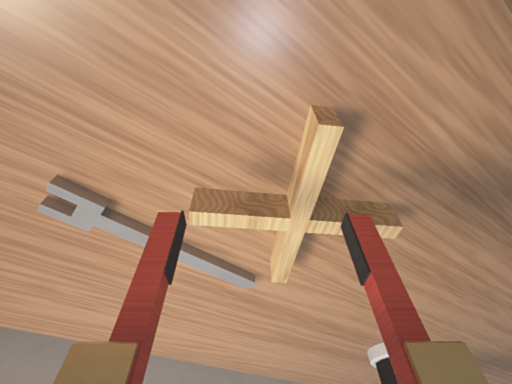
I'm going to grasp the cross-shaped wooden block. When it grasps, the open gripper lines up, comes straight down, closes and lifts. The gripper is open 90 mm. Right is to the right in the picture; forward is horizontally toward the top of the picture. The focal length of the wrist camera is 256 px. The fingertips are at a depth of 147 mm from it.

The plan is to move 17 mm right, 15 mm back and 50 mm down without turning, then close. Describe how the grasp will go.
It's held firmly, and lifts cleanly.

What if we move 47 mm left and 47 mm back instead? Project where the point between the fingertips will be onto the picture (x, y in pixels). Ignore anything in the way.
(194, 265)

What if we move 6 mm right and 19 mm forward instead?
(276, 193)

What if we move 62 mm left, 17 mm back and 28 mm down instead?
(173, 206)

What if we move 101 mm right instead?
(439, 216)

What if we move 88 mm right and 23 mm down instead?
(400, 190)

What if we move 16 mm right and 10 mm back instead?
(291, 229)

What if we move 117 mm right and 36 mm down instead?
(434, 177)
